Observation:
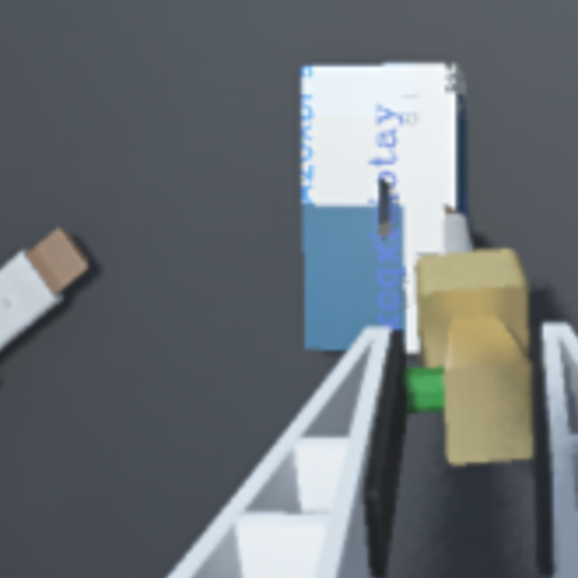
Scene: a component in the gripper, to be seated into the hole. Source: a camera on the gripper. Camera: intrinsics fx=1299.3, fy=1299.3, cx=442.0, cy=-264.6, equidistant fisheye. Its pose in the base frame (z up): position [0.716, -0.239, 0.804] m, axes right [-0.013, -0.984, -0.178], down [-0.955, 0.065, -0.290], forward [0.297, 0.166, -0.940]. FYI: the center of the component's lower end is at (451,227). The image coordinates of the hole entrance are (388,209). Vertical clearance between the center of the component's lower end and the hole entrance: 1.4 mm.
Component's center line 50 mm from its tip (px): (486,396)
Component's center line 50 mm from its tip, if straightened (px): (366,264)
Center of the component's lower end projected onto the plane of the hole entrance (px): (453,226)
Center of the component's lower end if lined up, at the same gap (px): (386,209)

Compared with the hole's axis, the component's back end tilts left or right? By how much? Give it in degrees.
Right, 13.5°

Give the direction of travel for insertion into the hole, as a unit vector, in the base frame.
[0.00, 0.00, -1.00]

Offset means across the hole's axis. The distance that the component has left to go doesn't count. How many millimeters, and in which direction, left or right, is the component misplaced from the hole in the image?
9.2 mm, right

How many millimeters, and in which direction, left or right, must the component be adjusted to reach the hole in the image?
9.2 mm, left

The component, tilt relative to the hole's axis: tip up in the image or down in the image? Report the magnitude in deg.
Up, 16.5°

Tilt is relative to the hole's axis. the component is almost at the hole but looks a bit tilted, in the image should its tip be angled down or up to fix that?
its tip should be angled down.

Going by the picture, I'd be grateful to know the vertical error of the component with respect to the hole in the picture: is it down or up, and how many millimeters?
Down, 2.4 mm

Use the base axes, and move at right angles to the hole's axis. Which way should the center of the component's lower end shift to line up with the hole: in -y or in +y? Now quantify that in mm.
+y, 9.1 mm

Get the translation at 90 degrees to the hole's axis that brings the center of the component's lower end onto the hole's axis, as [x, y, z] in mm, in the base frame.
[2.5, 9.1, 0.0]
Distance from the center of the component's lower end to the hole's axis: 9.5 mm
